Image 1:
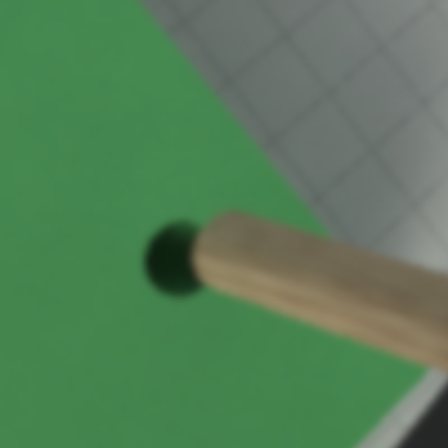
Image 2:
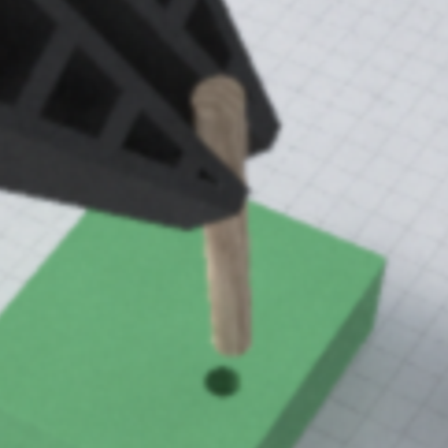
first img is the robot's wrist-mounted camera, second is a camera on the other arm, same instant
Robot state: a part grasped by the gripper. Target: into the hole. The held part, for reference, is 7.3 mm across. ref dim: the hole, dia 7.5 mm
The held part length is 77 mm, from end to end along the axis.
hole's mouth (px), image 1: (180, 258)
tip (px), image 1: (229, 250)
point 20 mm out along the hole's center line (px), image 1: (248, 263)
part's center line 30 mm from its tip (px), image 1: (411, 310)
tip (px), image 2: (232, 339)
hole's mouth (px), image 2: (223, 381)
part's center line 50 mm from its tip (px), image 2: (224, 198)
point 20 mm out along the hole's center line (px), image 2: (228, 314)
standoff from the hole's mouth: 0.0130 m
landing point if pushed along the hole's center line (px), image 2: (229, 382)
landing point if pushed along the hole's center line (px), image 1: (186, 247)

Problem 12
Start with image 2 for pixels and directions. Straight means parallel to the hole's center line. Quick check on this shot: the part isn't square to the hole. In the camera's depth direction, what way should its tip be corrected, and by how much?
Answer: Toward the camera, 13°

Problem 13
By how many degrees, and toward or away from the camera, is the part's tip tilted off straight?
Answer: 13 degrees, away from the camera.

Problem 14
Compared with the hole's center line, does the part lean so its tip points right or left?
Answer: right

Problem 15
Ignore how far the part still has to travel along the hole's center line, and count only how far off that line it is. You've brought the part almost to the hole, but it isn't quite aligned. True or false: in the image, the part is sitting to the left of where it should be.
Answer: False

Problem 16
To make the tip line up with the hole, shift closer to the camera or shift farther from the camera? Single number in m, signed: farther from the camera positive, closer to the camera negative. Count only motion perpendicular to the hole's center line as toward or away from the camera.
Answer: +0.0001

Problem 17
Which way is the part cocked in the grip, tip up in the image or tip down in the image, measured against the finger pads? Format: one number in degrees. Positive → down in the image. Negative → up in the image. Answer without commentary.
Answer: 0
